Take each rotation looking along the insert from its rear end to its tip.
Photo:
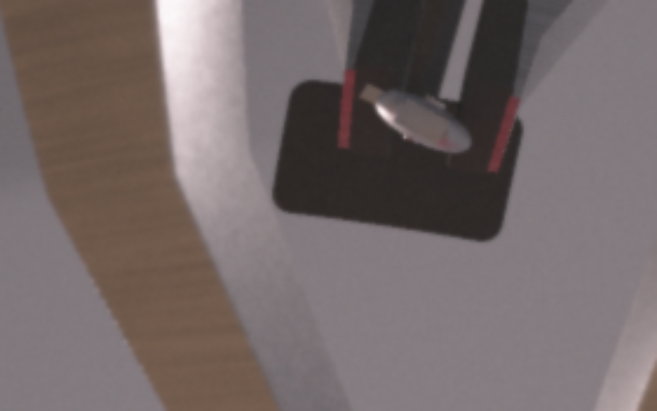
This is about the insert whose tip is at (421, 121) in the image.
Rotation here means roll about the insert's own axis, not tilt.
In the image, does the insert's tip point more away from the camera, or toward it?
Toward
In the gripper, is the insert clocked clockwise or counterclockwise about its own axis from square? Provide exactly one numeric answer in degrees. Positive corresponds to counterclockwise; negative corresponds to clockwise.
+19.6
